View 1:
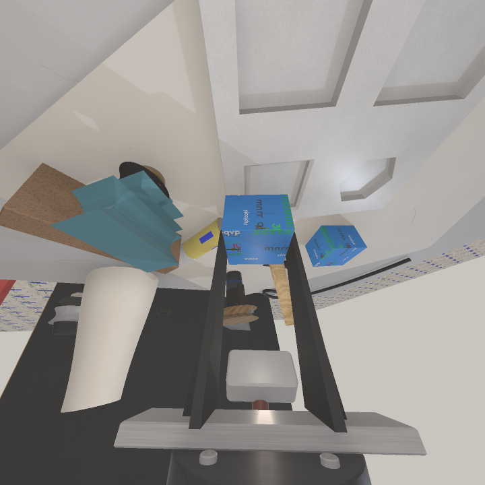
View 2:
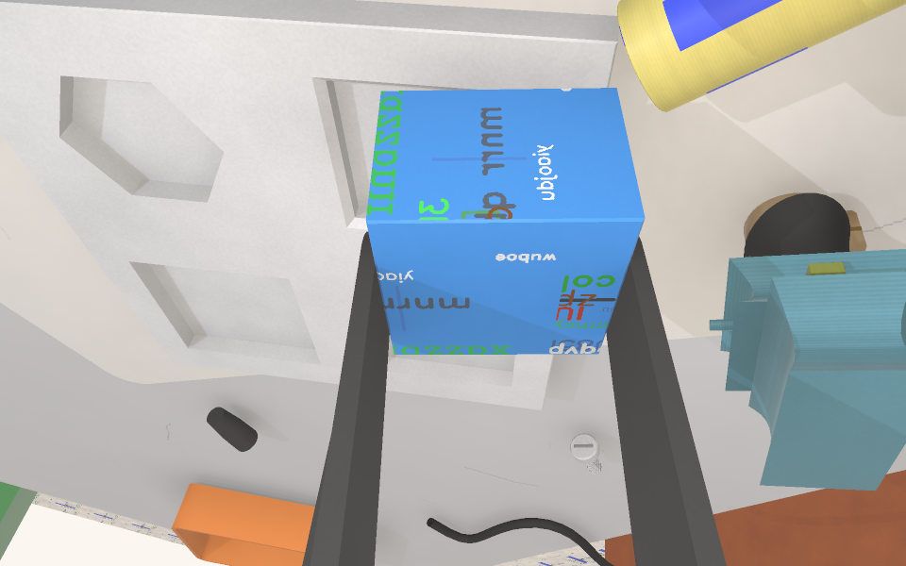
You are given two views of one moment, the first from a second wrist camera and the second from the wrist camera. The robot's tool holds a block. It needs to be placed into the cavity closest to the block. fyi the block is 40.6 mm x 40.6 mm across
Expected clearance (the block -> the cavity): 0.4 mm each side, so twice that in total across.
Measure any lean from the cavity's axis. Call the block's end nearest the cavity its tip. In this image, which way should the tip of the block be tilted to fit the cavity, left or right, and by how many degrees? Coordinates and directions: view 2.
Right, 8 degrees

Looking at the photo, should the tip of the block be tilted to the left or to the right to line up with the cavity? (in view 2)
To the right.

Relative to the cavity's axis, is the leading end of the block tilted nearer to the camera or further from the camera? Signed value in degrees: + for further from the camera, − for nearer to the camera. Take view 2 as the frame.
-1

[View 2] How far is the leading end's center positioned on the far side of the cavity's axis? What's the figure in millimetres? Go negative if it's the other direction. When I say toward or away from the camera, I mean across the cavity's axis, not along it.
-14.3

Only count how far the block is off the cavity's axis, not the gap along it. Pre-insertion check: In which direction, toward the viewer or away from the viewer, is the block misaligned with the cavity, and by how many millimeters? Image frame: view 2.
Toward the viewer, 14.3 mm

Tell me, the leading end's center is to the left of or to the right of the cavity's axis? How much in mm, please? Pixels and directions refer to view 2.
14.0 mm right

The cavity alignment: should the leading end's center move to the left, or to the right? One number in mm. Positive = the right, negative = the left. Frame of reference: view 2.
-14.0
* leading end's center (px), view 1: (255, 216)
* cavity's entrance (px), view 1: (275, 191)
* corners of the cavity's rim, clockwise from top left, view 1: (247, 168), (311, 162), (296, 208), (247, 214)
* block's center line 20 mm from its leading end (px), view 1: (256, 237)
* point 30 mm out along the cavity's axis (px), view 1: (285, 222)
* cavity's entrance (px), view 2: (427, 170)
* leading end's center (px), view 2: (494, 172)
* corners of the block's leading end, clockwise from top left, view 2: (381, 89), (616, 86), (582, 236), (402, 237)
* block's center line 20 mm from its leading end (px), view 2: (497, 251)
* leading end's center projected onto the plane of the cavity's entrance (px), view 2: (500, 135)
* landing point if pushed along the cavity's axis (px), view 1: (253, 205)

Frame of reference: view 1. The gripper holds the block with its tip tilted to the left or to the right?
The tip is tilted to the right.

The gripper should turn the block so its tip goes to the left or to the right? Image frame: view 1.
So the tip goes to the left.

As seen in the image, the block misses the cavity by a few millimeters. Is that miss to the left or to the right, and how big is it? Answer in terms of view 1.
To the left, 18.8 mm

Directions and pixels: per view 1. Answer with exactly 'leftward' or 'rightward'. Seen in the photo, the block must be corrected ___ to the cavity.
rightward
